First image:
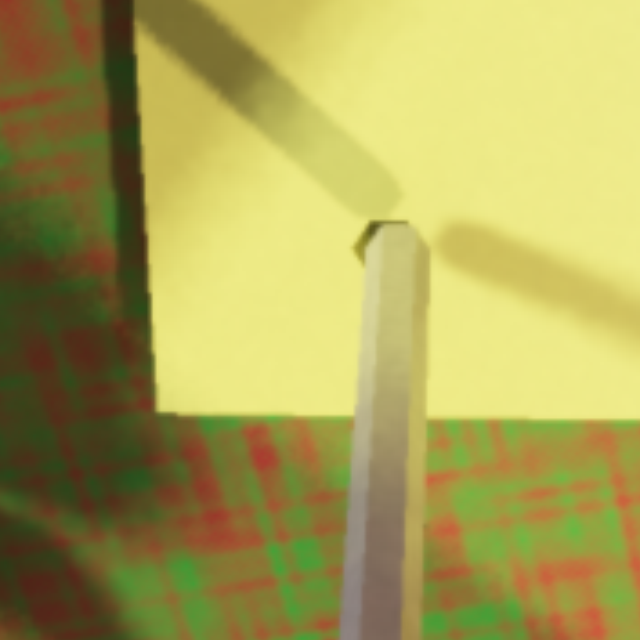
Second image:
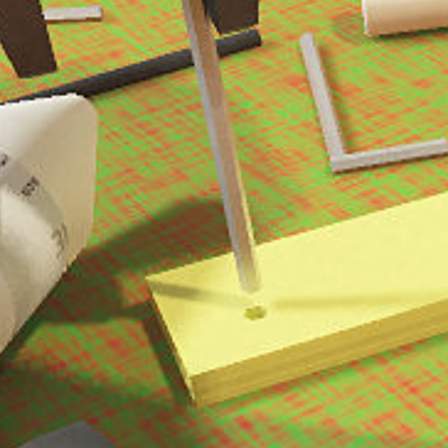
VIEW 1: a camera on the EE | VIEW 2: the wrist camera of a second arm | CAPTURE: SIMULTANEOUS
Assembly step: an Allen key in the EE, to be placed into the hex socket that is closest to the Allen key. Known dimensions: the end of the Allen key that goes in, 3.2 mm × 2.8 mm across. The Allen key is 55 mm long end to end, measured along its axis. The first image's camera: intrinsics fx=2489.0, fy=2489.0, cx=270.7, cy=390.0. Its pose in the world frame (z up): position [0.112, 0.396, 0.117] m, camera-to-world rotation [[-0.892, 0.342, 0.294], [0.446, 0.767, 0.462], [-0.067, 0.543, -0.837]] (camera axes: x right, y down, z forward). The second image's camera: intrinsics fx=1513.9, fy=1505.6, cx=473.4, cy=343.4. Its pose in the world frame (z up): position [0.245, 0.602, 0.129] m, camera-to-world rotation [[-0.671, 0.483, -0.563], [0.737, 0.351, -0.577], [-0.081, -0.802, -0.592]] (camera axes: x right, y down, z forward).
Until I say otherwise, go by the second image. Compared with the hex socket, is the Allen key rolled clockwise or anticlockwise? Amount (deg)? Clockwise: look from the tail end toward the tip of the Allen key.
2° clockwise
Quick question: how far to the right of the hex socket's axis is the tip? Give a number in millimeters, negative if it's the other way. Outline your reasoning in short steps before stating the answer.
Tip at (252, 288), hex socket at (255, 313)
Gap along the axis ≈ 3.0 mm
Pushed straight in, it lands at (255, 305)
Its miss has a component of 1.7 px to the right
Scale that way ≈ 6.98 px/mm
Offset = 1.7 / 6.98 = 0.2 mm
Final answer: 0.2
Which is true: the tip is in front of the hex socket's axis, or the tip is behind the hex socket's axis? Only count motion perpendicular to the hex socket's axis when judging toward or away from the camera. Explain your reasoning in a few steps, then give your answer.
The second image: tip at (252, 288), hex socket at (255, 313)
The first image: tip at (398, 247), hex socket at (388, 249)
Let g be the gap along the axis, d the offset away from the second image's camera, and s the offset to the right in the second image
s ≈ 0.2 mm
In the second image it looks 3.6 mm out along the axis: 0.83 g + 0.56 d = 3.6
In the first image it looks -0.1 mm out along the axis: 0.5 g - 0.86 d + 0.1 s = -0.1
Solving: g = 3.0 mm, d = 1.9 mm
Final answer: Behind
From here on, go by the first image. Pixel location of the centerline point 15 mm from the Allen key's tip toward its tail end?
(390, 412)
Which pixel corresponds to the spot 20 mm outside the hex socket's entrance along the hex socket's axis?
(376, 472)
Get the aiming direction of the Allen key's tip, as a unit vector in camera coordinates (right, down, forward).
[0.07, -0.54, 0.84]
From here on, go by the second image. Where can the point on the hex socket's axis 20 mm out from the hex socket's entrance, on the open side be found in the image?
(231, 194)
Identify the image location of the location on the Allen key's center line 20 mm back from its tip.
(227, 168)
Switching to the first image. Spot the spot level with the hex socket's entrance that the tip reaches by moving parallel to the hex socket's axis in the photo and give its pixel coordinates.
(399, 217)
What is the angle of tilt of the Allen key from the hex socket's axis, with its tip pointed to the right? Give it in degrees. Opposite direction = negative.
0
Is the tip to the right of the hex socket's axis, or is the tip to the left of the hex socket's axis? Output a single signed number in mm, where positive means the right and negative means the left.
0.5
